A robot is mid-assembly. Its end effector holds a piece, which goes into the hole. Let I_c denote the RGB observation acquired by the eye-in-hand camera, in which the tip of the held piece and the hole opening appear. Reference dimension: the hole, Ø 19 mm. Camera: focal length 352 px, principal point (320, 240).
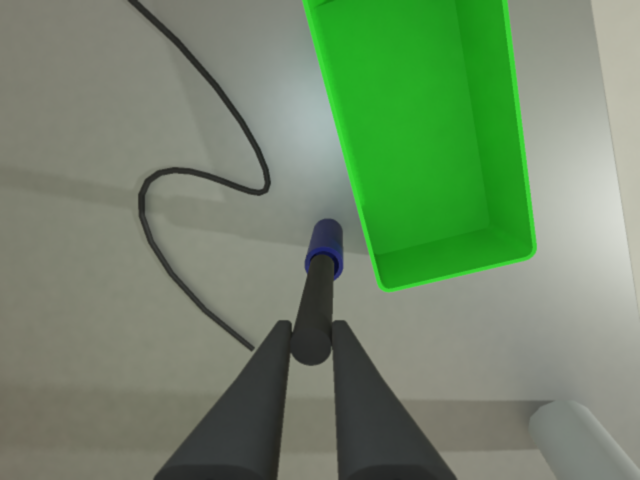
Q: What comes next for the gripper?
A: Swing the piece's back end 4 degrees away from the camera, pivoting on its tip. Move the piece 2.7 mm away from the camera. Then guide it straight in.

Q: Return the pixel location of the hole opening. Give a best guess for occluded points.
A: (323, 265)

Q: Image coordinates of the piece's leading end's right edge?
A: (334, 267)

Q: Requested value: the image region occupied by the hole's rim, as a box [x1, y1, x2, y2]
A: [308, 251, 339, 279]

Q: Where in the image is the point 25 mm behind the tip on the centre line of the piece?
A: (319, 280)

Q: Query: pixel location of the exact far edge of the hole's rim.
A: (322, 279)

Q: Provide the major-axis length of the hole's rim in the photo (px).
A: 30 px

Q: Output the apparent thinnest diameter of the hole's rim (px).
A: 28 px

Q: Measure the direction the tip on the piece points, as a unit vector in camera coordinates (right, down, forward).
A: [0.05, -0.23, 0.97]

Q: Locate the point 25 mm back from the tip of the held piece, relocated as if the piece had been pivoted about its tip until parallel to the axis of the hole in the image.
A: (319, 283)

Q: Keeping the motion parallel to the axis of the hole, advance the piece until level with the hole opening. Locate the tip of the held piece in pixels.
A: (322, 261)
